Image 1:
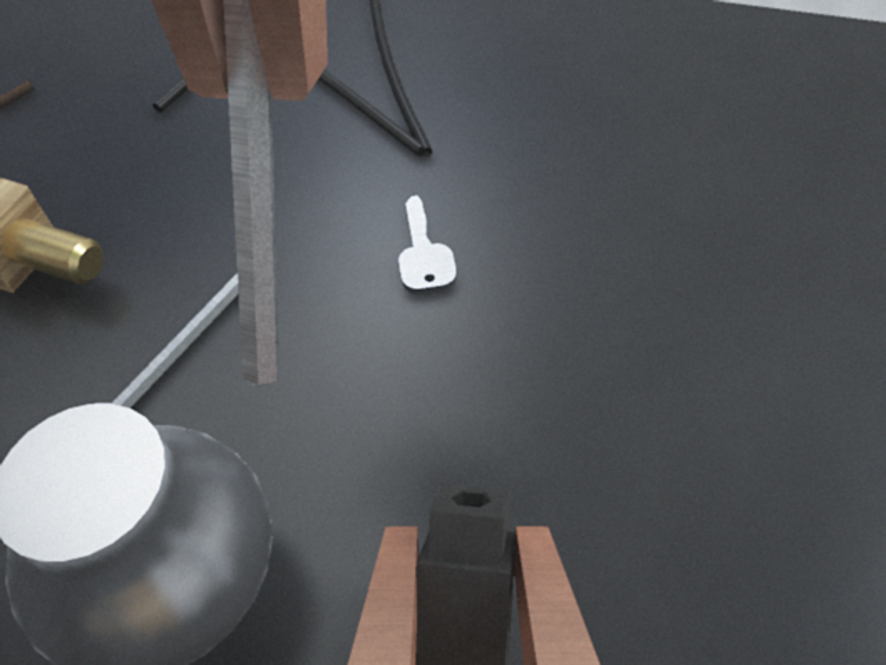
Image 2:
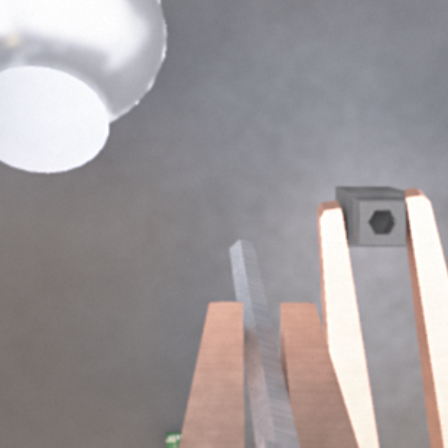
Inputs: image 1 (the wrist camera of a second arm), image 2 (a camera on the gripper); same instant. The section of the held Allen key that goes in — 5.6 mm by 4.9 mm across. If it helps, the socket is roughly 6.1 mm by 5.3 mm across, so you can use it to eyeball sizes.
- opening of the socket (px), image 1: (470, 498)
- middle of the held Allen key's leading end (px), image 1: (261, 378)
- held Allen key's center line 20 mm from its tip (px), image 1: (256, 248)
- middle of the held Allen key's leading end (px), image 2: (242, 251)
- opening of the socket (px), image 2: (382, 222)
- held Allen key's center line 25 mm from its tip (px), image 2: (251, 297)
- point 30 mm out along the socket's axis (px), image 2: (410, 237)
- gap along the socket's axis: 17.5 mm
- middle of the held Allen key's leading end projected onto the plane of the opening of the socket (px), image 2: (242, 241)
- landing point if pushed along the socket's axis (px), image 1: (263, 489)
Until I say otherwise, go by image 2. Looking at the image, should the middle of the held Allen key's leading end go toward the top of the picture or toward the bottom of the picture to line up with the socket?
up
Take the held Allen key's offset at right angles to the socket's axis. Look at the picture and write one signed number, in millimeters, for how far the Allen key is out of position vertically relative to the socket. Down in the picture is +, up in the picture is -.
+4.3 mm
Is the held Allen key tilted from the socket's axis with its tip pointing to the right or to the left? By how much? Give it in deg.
3° left
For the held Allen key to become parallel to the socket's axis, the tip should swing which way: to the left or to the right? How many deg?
3° right
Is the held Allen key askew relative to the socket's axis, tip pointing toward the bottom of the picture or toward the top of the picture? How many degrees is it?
11° up
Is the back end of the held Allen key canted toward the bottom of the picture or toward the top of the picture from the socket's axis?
down
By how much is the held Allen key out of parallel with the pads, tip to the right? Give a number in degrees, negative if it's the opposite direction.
-3
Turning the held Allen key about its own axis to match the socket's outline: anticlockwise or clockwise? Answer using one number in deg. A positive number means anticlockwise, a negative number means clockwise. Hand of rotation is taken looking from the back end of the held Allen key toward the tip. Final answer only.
17
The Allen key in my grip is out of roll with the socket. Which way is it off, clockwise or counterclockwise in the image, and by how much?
Clockwise, by 17°.
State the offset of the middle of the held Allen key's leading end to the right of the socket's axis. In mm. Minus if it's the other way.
-31.3
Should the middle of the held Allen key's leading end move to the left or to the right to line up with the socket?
right
